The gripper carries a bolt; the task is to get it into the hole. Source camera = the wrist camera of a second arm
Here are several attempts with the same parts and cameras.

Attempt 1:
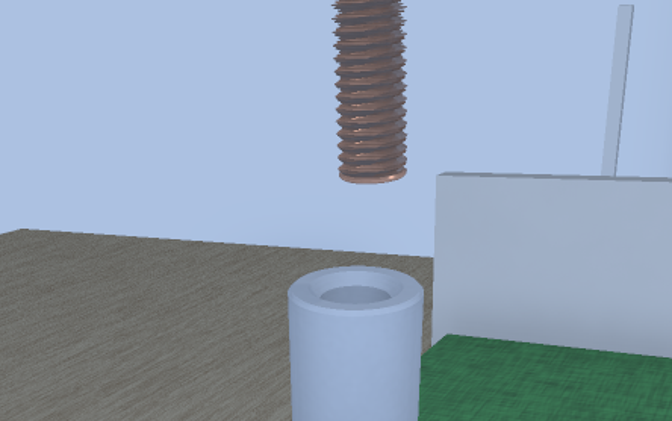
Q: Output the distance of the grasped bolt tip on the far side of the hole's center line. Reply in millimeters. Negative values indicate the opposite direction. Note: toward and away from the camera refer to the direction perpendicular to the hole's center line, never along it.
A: -0.7

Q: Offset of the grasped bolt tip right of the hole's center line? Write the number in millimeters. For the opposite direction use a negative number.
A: +1.4

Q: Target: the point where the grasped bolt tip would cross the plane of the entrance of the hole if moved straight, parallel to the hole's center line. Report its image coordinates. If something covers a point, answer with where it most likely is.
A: x=371, y=289

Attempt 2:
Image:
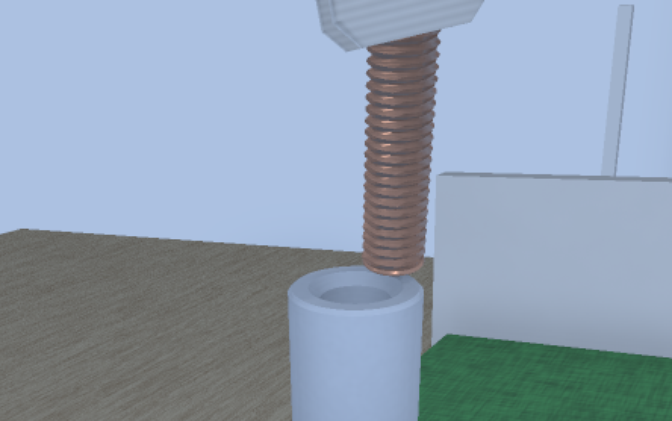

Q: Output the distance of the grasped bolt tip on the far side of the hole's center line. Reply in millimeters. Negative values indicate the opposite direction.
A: +3.4

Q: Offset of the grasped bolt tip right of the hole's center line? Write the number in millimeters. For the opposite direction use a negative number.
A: +3.4

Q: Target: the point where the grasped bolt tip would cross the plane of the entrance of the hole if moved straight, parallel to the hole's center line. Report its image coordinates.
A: x=392, y=274

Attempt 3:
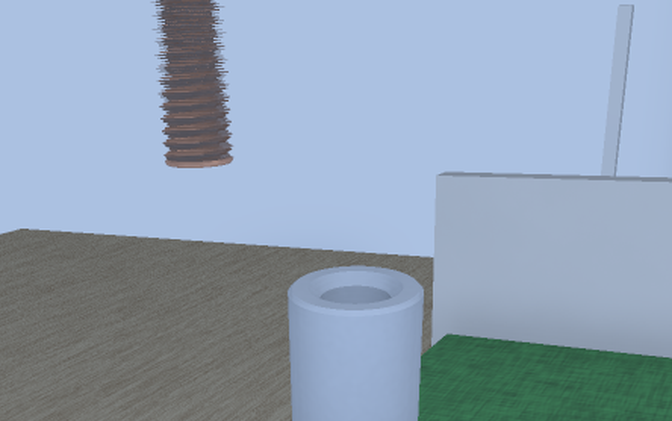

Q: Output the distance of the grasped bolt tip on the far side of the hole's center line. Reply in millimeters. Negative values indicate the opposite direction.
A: -0.3

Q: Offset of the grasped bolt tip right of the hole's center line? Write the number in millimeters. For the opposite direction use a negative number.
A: -13.4

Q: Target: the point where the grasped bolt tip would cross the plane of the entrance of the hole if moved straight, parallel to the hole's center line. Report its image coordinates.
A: x=210, y=293

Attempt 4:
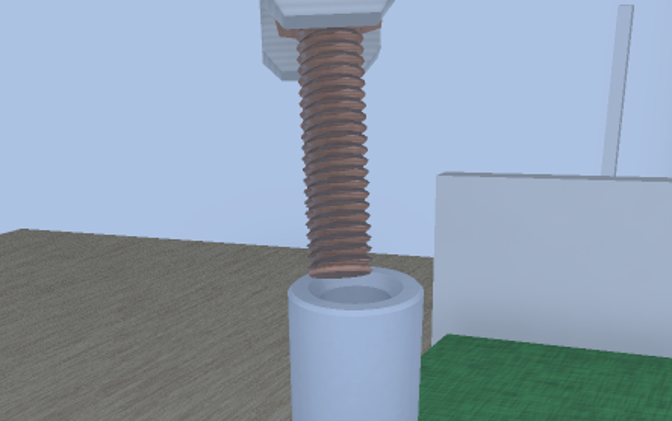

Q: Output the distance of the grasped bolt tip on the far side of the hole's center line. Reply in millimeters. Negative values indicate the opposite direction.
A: -1.0

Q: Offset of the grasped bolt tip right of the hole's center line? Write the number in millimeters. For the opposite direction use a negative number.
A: -1.4

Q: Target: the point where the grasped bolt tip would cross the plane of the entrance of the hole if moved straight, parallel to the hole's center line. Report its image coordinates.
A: x=340, y=290

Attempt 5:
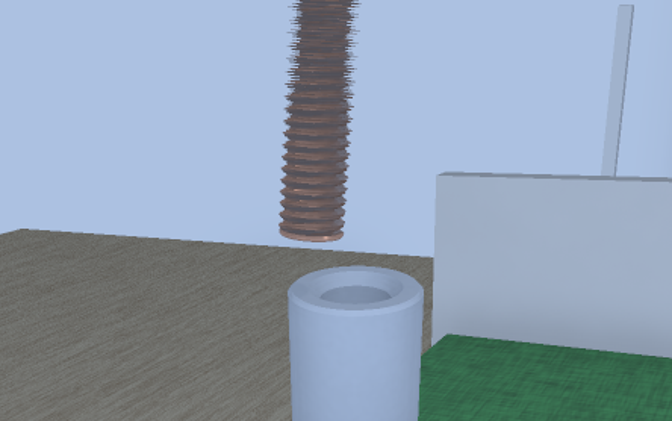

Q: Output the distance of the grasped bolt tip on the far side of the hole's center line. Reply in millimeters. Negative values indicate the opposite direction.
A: -0.4

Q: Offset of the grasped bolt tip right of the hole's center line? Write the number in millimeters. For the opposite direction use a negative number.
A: -4.0

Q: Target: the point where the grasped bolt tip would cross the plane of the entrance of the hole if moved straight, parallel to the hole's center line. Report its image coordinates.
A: x=312, y=288

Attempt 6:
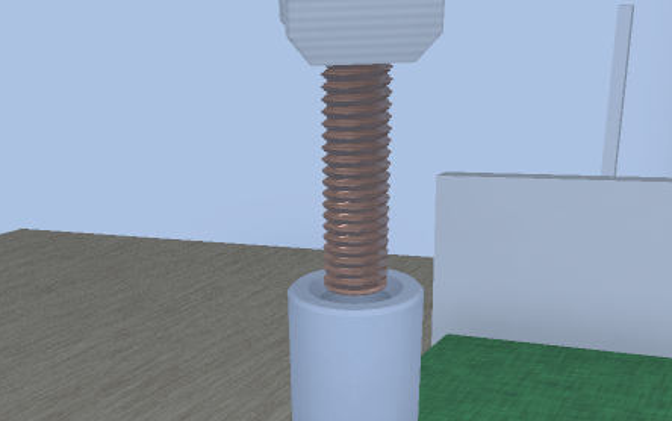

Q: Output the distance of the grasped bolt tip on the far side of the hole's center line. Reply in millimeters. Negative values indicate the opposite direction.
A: 0.0

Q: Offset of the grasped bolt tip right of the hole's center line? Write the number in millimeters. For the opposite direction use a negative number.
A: 0.0

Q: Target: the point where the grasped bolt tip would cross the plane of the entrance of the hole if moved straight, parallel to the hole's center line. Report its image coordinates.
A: x=355, y=286

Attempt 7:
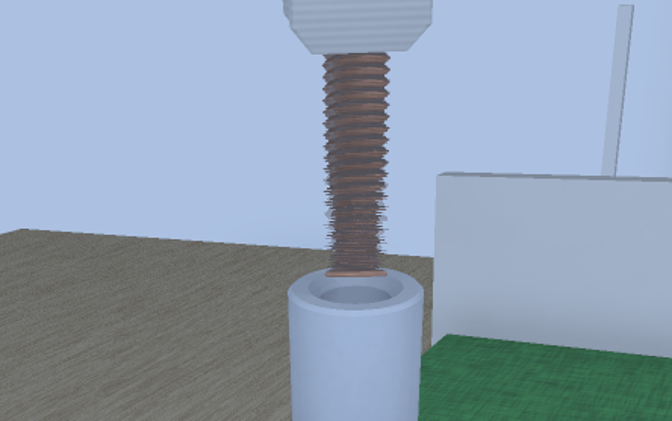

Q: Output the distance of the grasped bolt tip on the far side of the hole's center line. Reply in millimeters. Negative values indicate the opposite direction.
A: 0.0

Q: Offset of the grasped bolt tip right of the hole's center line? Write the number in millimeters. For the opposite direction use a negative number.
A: 0.0

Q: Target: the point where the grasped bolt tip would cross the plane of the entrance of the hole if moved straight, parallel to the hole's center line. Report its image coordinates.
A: x=355, y=286

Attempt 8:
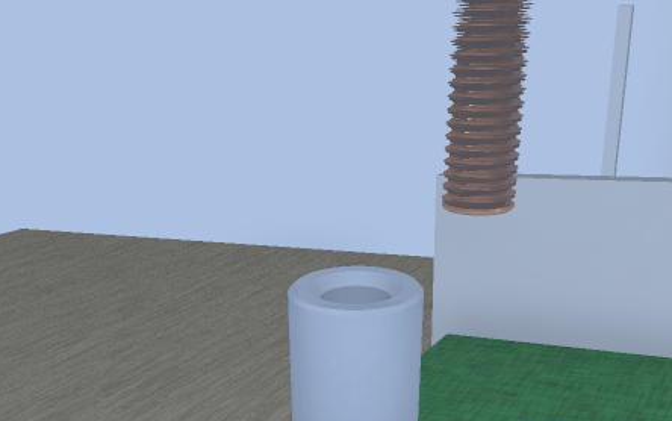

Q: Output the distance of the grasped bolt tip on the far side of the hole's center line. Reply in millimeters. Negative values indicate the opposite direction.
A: -4.8

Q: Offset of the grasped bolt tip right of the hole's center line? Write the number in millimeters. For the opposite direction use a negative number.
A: +10.2

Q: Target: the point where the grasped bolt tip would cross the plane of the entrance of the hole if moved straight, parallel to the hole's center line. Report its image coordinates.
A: x=470, y=307
